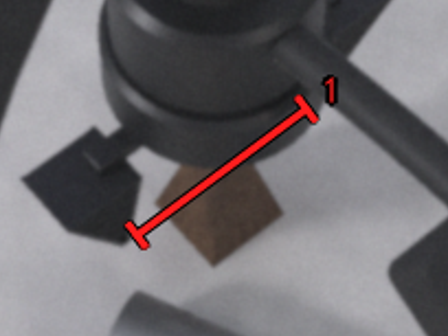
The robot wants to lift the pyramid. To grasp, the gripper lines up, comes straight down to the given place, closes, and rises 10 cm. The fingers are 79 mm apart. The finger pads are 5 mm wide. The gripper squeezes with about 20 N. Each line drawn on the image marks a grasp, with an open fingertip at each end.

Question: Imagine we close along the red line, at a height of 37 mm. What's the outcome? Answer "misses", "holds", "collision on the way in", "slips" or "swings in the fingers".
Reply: holds
